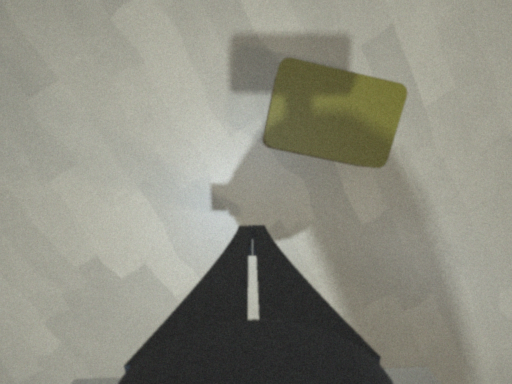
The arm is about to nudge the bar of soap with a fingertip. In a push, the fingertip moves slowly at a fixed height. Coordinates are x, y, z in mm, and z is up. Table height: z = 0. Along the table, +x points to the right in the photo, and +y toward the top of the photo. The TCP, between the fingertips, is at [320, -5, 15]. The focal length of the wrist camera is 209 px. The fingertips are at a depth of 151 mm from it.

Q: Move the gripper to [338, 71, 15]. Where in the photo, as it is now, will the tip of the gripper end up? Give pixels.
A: [279, 118]

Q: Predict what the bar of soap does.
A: It slides, and turns clockwise by about 20° (seen from above).

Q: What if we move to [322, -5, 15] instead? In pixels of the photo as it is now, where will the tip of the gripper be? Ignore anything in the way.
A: [254, 228]

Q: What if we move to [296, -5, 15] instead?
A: [219, 229]

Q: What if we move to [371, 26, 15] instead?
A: [325, 185]
